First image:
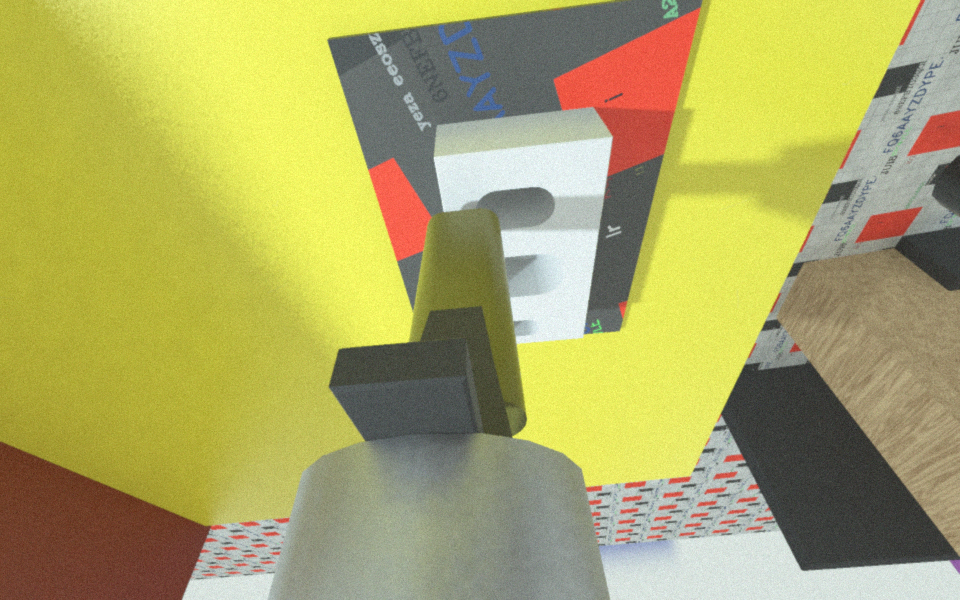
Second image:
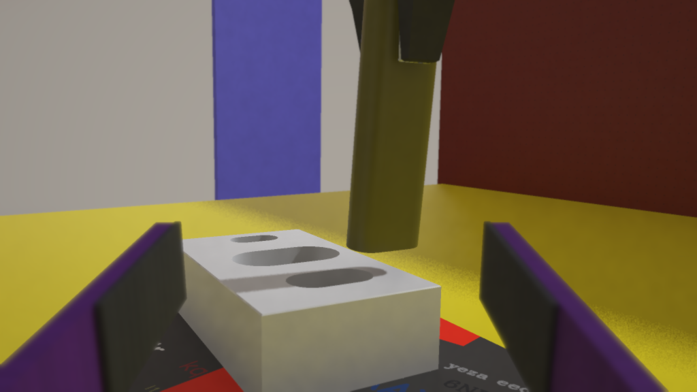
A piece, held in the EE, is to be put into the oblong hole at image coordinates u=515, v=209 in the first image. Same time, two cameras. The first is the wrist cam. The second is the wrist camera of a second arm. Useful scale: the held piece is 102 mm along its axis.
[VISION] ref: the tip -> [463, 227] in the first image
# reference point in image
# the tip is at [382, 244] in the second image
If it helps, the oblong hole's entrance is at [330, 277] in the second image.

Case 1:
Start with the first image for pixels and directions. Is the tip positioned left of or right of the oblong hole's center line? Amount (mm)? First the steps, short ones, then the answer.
Tip at [463, 227], oblong hole at [515, 209]
Gap along the axis ≈ 11.6 mm
Pushed straight in, it lands at [463, 213]
Its miss has a component of 51.9 px left
Scale that way ≈ 2.11 px/mm
Offset = 51.9 / 2.11 = 24.6 mm
Final answer: 24.6 mm left

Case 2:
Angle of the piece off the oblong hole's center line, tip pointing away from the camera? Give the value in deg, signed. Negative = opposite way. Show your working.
Tip at [463, 227]
50 mm back along its center line: [462, 295]
If it were straight, that would be at [464, 306]
The difference has a component of 11.1 px closer to the camera
At about 1.96 px/mm, that's 11.1 / 1.96 = 5.7 mm
Its back end leans asin(5.7 / 50) = 7° that way, so its tip points farther from the camera
Final answer: +7

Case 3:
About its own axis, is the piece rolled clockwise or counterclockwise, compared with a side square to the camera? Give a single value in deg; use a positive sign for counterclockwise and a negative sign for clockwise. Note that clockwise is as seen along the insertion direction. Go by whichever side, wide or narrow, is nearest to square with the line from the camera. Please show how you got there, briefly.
Across its tip, its midline runs from [428, 230] to [499, 223]
Square to the camera, that would run from [427, 226] to [499, 227]
So it's rolled about 8° counterclockwise
Final answer: +8
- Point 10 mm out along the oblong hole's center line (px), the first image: [517, 221]
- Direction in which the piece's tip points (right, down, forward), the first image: [-0.02, -0.63, 0.78]
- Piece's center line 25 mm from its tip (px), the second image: [387, 187]
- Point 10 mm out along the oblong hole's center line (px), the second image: [330, 253]
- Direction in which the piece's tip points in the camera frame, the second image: [-0.07, 0.97, 0.23]
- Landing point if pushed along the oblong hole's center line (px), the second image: [381, 271]

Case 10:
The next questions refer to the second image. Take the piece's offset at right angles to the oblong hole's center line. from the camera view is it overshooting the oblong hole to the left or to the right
to the right

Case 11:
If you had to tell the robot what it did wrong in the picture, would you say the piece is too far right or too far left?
I'd say it's too far right.
